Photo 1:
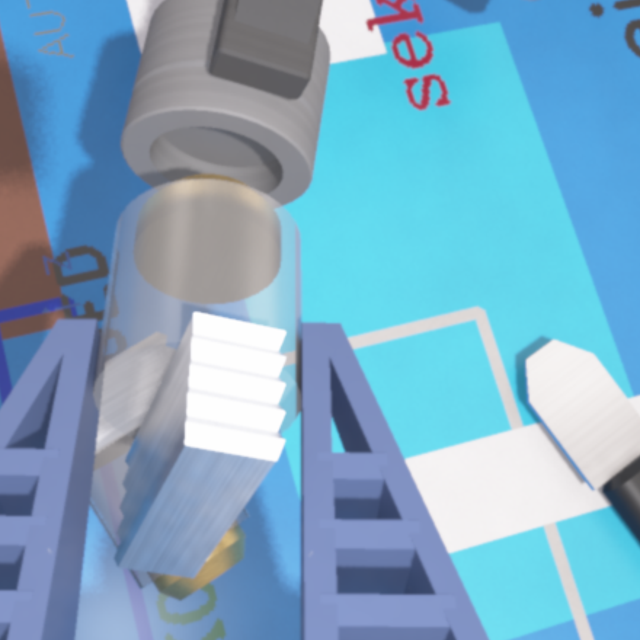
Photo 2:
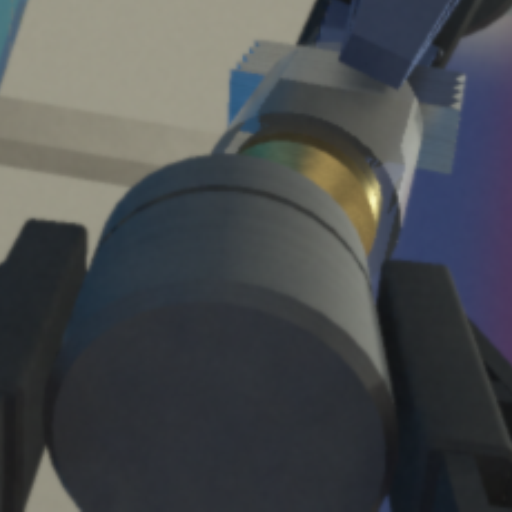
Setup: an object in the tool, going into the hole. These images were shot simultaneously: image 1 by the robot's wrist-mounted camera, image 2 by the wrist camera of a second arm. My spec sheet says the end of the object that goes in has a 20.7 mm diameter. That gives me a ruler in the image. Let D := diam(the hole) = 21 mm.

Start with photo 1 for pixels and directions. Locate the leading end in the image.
x=210, y=210

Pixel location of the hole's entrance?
x=216, y=165

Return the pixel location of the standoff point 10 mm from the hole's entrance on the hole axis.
x=205, y=221

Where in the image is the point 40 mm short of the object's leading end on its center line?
x=194, y=453

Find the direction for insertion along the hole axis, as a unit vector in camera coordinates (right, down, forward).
[0.14, -0.90, 0.41]

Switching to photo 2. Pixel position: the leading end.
x=285, y=231

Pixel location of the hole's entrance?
x=229, y=276

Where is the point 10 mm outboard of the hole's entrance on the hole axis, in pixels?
x=233, y=228

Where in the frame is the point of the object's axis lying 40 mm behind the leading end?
x=345, y=101

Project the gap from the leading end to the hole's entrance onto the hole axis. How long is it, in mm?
11 mm

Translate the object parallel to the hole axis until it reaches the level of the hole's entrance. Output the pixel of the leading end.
x=287, y=286

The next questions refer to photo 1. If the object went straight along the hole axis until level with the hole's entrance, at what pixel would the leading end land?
x=223, y=144

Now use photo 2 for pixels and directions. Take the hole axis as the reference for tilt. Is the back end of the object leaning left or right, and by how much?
Right, 15.2°

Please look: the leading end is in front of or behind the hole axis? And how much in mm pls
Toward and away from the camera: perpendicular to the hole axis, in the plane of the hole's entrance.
Behind, 1 mm

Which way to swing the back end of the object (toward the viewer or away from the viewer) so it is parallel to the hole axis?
Away

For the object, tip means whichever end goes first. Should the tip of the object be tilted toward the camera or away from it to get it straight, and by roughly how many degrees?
Toward the camera, 2.6°
